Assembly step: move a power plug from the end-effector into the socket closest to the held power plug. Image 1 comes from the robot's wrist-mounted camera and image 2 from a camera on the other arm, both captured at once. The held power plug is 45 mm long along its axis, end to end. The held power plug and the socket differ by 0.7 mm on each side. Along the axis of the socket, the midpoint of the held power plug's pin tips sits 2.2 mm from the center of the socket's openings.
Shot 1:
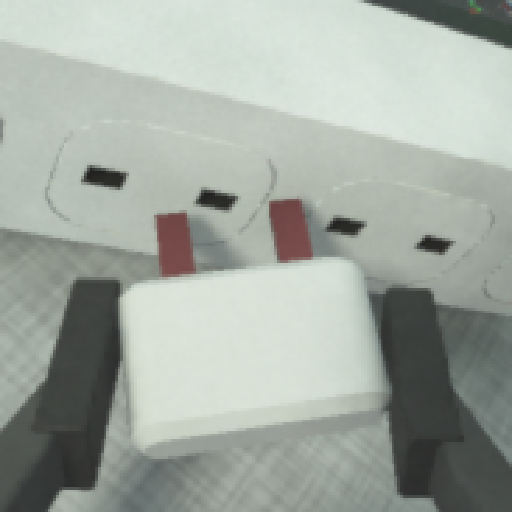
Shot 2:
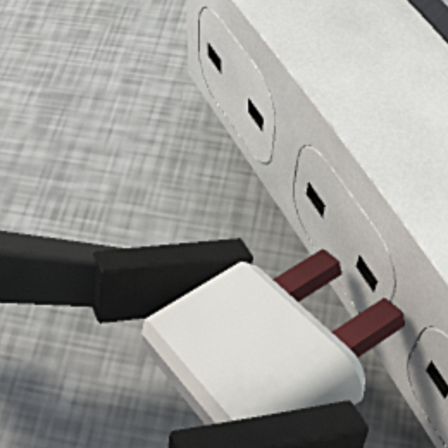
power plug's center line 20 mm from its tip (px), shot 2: [289, 332]

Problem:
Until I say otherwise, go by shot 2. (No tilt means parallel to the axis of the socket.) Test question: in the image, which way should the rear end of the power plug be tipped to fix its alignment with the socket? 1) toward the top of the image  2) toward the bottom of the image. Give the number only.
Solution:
1

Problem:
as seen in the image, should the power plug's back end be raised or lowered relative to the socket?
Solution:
it should be raised.

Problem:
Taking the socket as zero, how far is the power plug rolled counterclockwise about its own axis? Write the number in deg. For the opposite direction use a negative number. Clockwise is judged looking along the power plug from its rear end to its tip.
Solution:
23
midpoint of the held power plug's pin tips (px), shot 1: [228, 210]
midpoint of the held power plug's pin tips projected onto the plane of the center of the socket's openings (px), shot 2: [372, 280]
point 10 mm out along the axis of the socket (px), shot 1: [162, 231]
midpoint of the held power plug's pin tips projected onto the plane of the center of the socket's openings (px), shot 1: [227, 201]
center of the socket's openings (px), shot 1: [161, 189]
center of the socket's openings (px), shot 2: [340, 235]
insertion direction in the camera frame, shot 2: [0.89, -0.39, 0.25]

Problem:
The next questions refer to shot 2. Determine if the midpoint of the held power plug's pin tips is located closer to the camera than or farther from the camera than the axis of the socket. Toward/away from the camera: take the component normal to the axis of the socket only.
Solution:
closer

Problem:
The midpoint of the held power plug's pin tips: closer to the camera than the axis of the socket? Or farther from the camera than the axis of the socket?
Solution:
closer
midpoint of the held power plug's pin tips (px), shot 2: [363, 284]
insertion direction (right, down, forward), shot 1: [-0.09, -0.82, 0.56]
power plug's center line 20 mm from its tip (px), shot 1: [243, 301]

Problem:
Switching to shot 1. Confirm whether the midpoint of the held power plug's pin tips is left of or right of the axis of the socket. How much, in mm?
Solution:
12 mm right
